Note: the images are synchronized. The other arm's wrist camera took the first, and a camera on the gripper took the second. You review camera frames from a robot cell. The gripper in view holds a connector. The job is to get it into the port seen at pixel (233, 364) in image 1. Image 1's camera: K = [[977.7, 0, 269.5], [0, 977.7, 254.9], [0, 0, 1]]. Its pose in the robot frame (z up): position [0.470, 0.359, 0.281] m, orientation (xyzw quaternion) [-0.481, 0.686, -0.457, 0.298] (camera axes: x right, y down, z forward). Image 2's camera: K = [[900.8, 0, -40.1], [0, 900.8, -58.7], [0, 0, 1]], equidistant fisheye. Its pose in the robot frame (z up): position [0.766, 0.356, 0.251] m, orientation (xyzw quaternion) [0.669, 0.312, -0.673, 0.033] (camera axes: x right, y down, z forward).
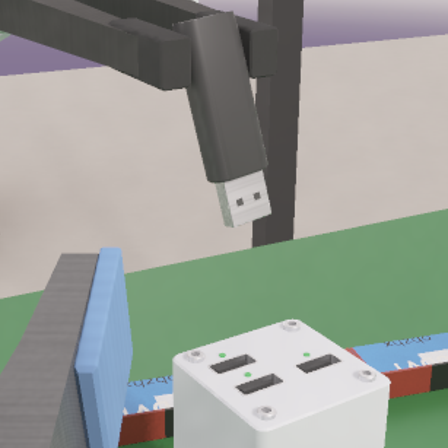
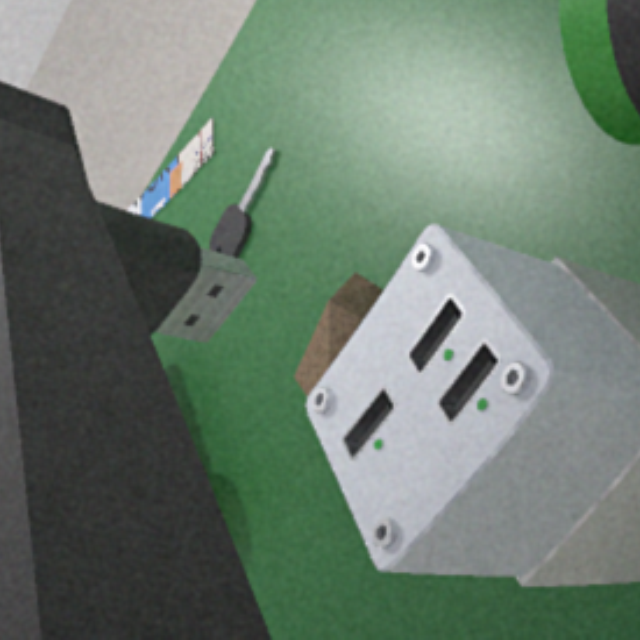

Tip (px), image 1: (248, 220)
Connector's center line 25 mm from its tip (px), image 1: (226, 123)
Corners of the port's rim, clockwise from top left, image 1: (208, 366), (246, 353), (257, 361), (218, 374)
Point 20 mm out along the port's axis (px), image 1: (234, 299)
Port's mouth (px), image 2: (468, 382)
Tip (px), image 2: (225, 302)
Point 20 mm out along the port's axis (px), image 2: (375, 362)
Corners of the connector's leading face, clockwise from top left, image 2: (243, 259), (259, 279), (207, 344), (193, 323)
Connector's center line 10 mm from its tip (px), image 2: (173, 289)
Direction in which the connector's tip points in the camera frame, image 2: [0.84, 0.40, 0.36]
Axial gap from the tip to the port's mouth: 45 mm
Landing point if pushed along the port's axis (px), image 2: (452, 361)
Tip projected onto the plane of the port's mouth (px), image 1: (244, 372)
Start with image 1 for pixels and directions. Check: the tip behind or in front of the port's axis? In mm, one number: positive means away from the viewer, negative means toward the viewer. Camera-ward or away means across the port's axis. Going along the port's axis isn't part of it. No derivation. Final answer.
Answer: -5
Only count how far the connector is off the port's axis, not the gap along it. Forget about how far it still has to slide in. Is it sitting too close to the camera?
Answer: Yes
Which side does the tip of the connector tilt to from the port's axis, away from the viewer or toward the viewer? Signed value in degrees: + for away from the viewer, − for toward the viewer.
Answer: -8.6
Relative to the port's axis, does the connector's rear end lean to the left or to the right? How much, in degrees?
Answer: 13.6° left
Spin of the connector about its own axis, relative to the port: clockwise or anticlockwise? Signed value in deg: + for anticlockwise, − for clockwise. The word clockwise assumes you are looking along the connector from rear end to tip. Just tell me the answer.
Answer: 0.1
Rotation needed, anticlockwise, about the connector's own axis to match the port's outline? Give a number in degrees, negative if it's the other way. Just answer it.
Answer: -0.1
